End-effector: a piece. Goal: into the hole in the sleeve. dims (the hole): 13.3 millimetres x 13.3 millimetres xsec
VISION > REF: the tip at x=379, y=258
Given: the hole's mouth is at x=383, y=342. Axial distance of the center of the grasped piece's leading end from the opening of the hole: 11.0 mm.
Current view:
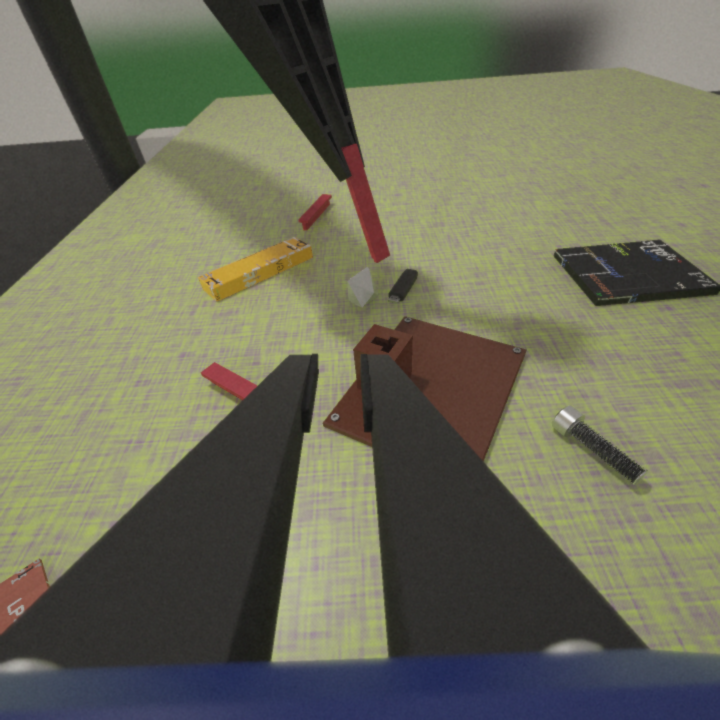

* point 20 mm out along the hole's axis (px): x=382, y=313
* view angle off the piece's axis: 70°
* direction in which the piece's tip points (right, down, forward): [0.31, 0.77, 0.55]
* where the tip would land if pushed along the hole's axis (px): x=379, y=272
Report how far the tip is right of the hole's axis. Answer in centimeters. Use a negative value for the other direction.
-0.05
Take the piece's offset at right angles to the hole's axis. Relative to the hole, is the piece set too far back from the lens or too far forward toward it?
Too far back from the lens, 75.8 mm.
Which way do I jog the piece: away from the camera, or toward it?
toward
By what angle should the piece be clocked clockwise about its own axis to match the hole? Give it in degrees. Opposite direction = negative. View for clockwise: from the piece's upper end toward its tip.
-26
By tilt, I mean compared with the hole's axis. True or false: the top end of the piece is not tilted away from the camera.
False
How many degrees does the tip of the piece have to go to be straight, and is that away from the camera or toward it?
8°, away from the camera
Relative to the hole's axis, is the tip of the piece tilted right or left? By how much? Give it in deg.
15° right
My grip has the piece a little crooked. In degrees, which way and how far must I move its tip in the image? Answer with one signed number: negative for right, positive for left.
15°
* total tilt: 17°
